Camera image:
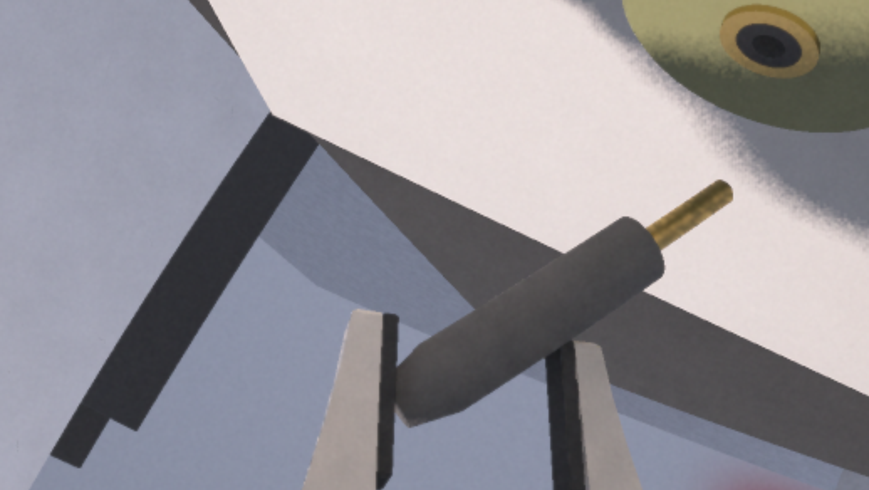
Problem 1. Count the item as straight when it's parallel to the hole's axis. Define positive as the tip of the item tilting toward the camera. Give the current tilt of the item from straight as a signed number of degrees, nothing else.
-14

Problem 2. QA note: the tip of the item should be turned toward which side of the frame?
Left

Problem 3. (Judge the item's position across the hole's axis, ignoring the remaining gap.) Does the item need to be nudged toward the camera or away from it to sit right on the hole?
Toward it

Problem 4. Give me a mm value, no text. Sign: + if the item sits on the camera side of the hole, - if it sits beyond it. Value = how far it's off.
-32.8
